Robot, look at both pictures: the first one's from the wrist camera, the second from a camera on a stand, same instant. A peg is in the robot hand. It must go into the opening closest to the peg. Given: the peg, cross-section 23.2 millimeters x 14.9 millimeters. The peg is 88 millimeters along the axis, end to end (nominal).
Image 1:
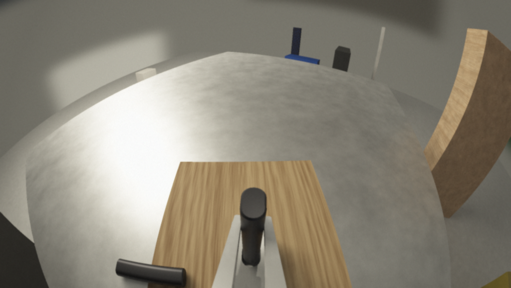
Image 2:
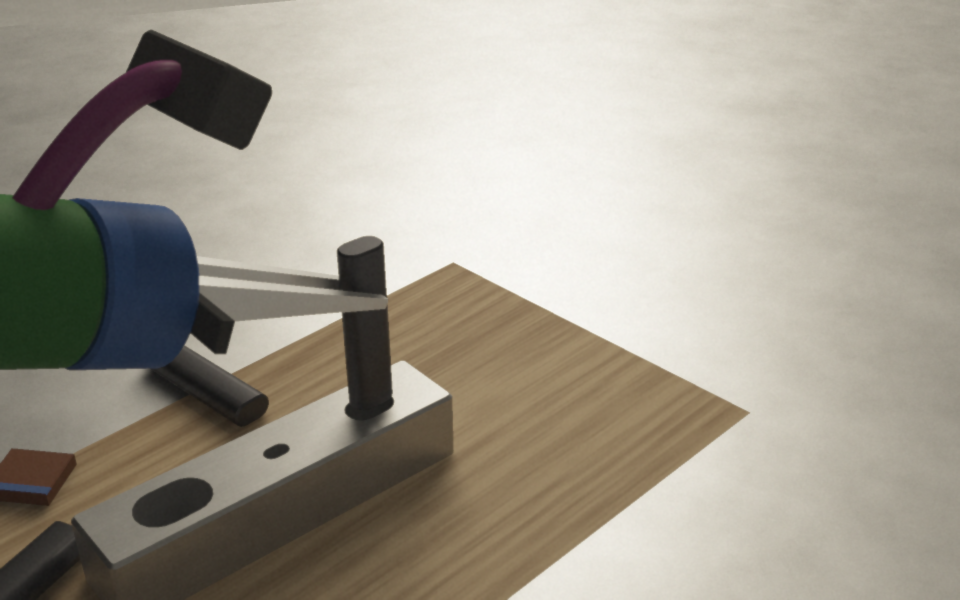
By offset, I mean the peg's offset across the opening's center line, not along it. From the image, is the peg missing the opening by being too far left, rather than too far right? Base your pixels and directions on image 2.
No
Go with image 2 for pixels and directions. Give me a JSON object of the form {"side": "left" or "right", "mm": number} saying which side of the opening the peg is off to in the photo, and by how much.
{"side": "right", "mm": 1.1}
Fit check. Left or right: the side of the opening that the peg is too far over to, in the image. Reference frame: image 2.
Right
